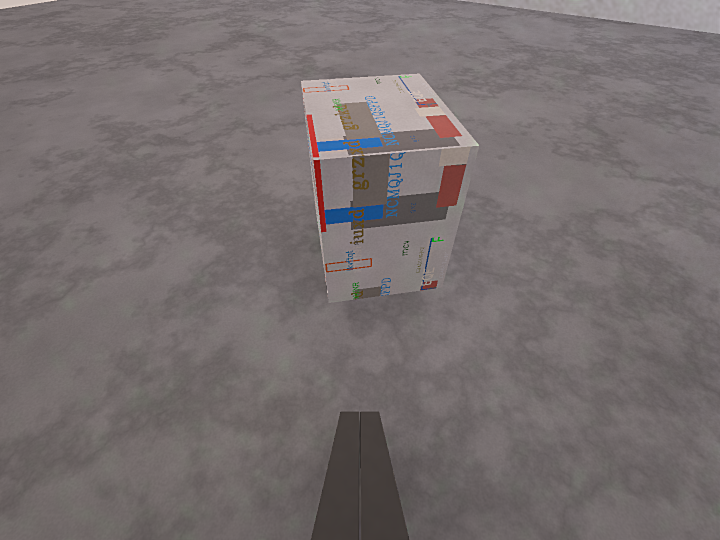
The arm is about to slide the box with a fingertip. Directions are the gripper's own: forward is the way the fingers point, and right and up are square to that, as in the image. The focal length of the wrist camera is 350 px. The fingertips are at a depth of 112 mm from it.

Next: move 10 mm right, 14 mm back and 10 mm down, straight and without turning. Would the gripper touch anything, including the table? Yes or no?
No

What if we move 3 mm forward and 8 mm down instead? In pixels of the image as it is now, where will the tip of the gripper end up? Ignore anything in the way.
[359, 447]

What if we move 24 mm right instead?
[435, 431]

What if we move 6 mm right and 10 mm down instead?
[379, 459]

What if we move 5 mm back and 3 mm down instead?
[359, 450]

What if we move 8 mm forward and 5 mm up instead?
[359, 404]

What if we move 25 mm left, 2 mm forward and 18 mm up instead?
[282, 376]
